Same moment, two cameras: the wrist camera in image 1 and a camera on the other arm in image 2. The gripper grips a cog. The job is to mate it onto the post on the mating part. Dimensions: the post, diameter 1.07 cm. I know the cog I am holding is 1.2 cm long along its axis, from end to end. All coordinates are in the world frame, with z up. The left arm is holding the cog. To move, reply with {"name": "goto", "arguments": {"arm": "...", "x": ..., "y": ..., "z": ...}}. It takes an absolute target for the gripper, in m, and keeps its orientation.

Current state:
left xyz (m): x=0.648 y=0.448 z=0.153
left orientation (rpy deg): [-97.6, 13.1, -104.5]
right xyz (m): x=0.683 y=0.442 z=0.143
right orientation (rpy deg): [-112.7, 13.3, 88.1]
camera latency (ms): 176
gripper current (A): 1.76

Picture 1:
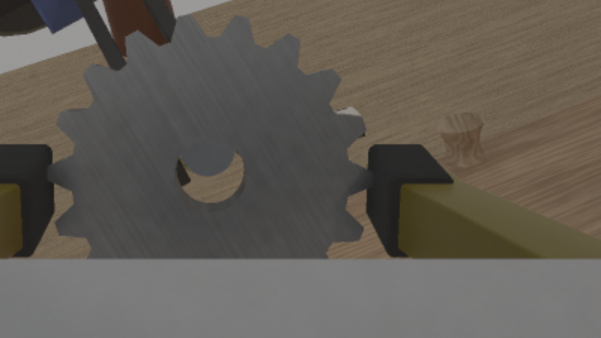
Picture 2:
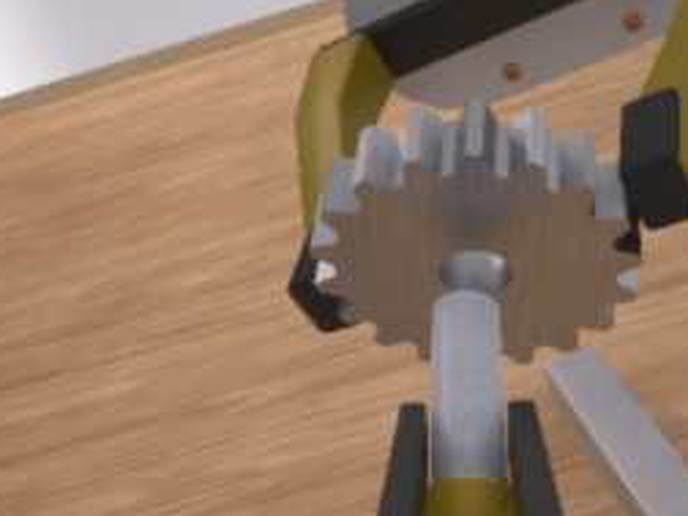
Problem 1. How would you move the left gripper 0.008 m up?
{"name": "goto", "arguments": {"arm": "left", "x": 0.648, "y": 0.448, "z": 0.161}}
